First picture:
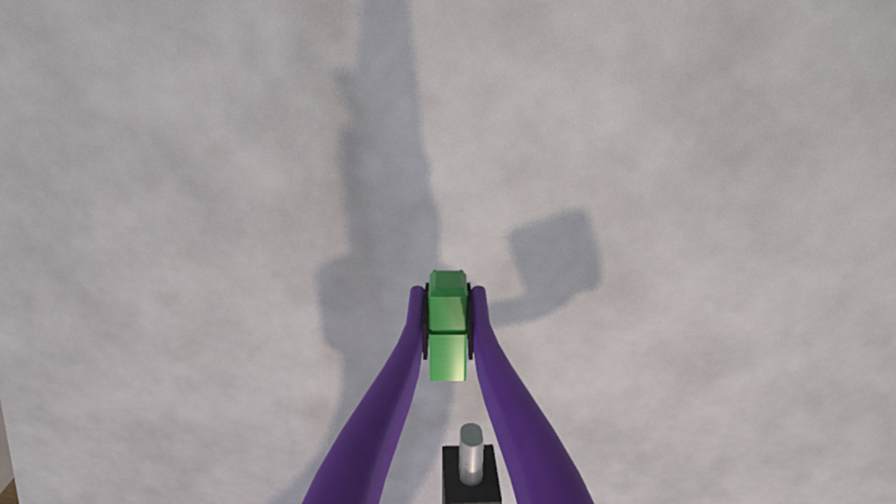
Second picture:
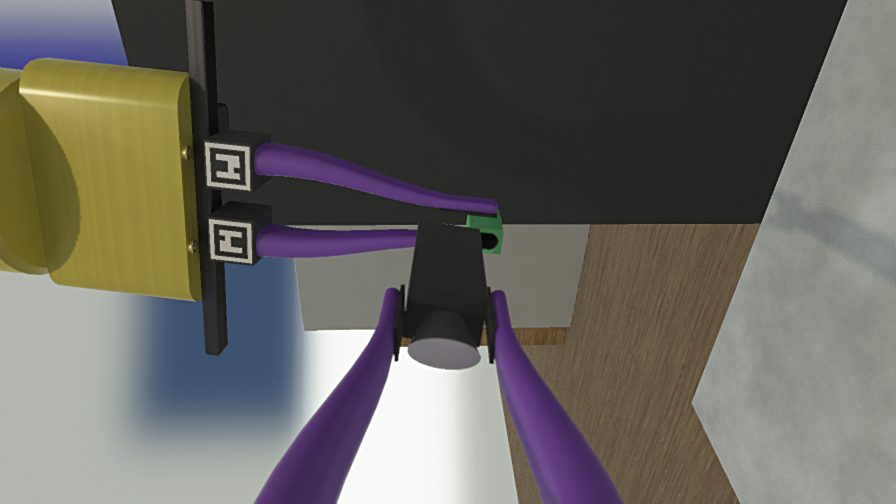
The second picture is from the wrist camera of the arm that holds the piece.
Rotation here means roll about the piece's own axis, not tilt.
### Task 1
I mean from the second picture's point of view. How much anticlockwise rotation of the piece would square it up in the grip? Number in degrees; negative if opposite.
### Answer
7
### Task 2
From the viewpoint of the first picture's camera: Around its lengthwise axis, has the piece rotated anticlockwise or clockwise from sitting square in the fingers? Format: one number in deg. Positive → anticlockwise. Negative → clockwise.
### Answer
7
